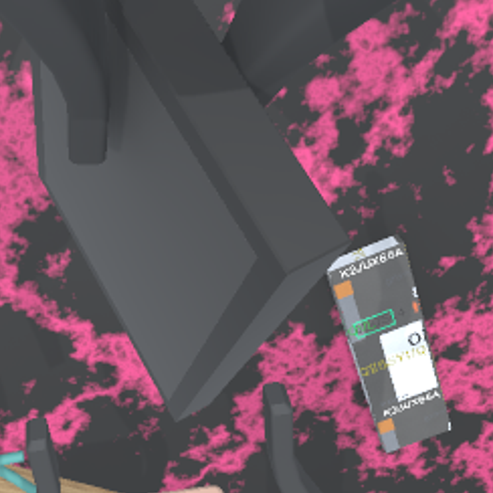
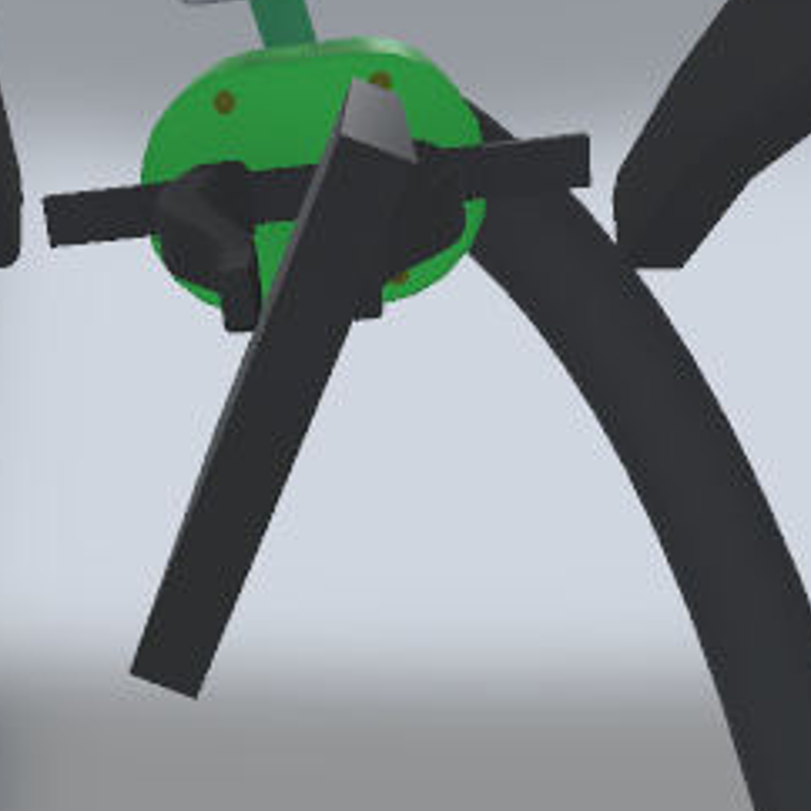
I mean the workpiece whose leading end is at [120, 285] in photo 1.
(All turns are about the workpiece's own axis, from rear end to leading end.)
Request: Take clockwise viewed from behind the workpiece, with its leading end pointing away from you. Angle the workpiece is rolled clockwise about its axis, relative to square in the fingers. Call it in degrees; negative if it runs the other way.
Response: -28
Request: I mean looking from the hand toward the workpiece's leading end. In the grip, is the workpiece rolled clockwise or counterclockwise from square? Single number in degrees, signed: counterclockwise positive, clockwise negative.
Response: +28
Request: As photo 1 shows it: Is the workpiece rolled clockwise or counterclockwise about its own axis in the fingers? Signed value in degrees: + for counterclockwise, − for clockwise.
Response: +28
